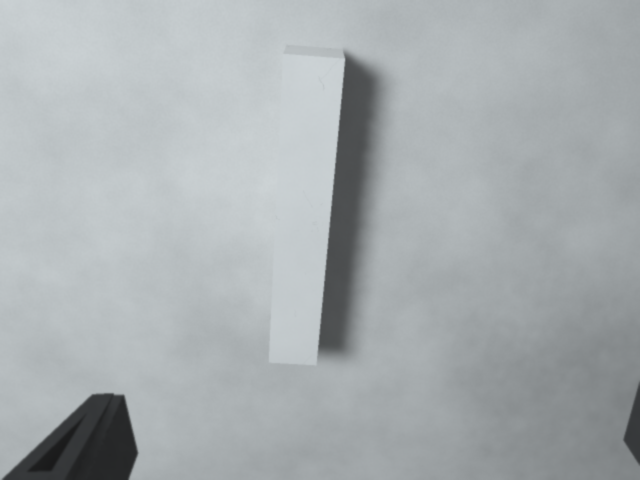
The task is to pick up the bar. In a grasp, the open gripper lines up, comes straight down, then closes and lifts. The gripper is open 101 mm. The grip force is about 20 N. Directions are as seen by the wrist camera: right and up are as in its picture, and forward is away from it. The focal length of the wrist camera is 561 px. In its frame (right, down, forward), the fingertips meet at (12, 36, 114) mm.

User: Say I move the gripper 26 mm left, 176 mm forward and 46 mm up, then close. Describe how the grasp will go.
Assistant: It's held firmly, and lifts cleanly.

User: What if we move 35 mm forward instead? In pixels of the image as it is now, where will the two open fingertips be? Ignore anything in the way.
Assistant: (176, 380) and (557, 369)

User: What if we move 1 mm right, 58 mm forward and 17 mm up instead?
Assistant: (199, 304) and (528, 295)
